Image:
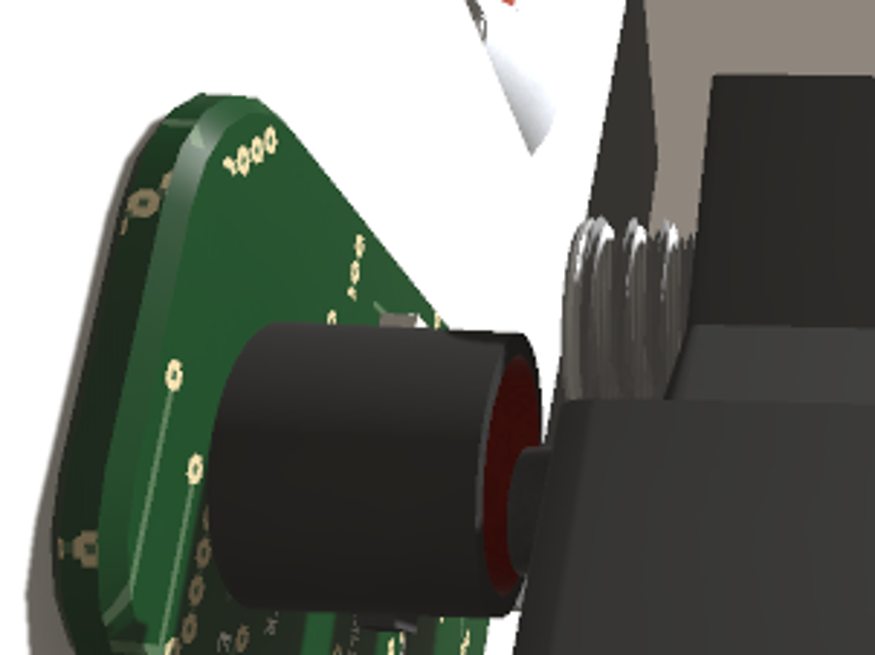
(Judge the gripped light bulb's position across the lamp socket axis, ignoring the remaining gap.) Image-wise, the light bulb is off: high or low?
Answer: High

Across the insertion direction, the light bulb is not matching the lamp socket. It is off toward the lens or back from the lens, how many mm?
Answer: Back from the lens, 3.5 mm.

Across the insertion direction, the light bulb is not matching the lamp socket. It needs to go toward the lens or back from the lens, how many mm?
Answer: Toward the lens, 3.5 mm.
